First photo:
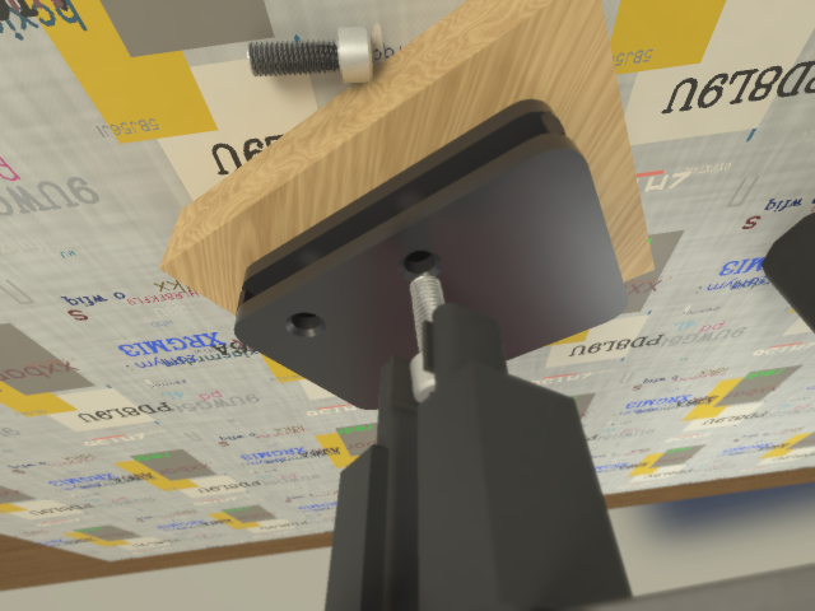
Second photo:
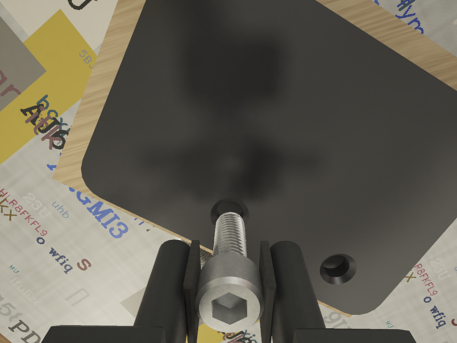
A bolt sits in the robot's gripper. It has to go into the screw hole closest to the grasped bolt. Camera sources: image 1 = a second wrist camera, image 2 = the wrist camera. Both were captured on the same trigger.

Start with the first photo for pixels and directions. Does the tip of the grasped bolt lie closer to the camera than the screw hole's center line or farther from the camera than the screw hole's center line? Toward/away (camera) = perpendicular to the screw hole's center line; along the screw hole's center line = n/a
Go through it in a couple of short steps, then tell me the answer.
The first photo: tip at (425, 285), screw hole at (420, 266)
The second photo: tip at (230, 224), screw hole at (229, 215)
Let g be the gap along the axis, d the offset away from the first photo's camera, and s the offset to the right in the first photo
s ≈ 0.5 mm
In the first photo it looks 6.0 mm out along the axis: 0.71 g + 0.71 d = 6.0
In the second photo it looks 2.8 mm out along the axis: 0.45 g - 0.56 d - 0.69 s = 2.8
Solving: g = 7.8 mm, d = 0.7 mm
=> farther
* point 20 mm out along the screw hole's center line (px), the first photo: (428, 314)
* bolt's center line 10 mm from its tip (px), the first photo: (429, 309)
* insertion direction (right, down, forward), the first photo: [-0.10, -0.78, 0.62]
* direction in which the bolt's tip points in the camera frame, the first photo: [-0.10, -0.78, 0.62]
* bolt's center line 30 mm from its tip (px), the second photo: (229, 282)
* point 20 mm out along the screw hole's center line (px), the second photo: (229, 245)
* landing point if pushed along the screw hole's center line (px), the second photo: (230, 214)
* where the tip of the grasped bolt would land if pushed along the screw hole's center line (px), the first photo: (422, 267)
